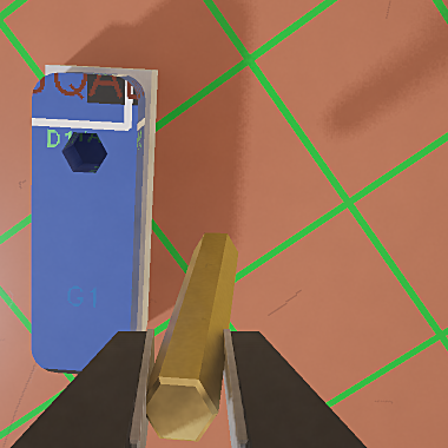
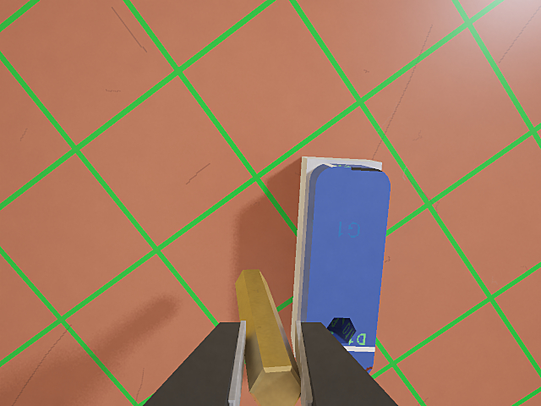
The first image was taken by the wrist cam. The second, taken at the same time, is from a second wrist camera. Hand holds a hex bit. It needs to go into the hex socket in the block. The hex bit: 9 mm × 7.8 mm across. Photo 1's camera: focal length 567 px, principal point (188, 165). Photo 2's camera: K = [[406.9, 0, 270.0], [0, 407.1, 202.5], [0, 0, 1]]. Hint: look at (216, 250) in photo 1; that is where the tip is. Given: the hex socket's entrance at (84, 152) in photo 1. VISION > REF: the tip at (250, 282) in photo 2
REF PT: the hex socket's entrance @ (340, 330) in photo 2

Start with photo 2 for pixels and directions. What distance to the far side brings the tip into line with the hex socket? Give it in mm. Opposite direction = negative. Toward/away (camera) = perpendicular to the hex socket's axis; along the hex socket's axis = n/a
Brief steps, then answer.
Photo 2: tip at (250, 282), hex socket at (340, 330)
Photo 1: tip at (216, 250), hex socket at (84, 152)
Let g be the gap along the axis, d the offset away from photo 2's camera, and s the offset to the right in photo 2
s ≈ -22.8 mm
In photo 2 it looks -21.3 mm out along the axis: 0.48 g + 0.86 d + 0.15 s = -21.3
In photo 1 it looks 31.5 mm across the axis (down is positive): -0.93 d - 0.38 s = 31.5
Solving: g = 6.7 mm, d = -24.6 mm
Final answer: +24.6
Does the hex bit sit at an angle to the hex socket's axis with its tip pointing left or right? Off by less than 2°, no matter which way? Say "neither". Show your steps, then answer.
Tip at (250, 282)
50 mm back along its center line: (275, 380)
If it were straight, that would be at (245, 388)
The difference has a component of 30.4 px right
At about 6.09 px/mm, that's 30.4 / 6.09 = 5.0 mm
Its rear end leans asin(5.0 / 50) = 6° that way, so its tip points left
Final answer: Left
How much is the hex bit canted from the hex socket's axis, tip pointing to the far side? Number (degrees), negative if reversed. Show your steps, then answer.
If it were straight, the hex bit would be seen about 20° from end-on
It's seen about 19° from end-on
Its rear end leans 20 - 19 = 1° to the near side, so its tip points to the far side
Final answer: +1
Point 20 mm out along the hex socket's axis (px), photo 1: (60, 169)
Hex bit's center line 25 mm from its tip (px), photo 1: (203, 303)
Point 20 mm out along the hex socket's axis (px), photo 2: (356, 366)
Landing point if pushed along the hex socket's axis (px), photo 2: (251, 273)
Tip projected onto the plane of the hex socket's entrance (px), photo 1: (215, 239)
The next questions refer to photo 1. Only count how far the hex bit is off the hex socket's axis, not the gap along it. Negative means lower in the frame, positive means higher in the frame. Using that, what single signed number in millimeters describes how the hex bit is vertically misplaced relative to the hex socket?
-18.8 mm
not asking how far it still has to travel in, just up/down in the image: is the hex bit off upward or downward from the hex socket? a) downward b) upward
a
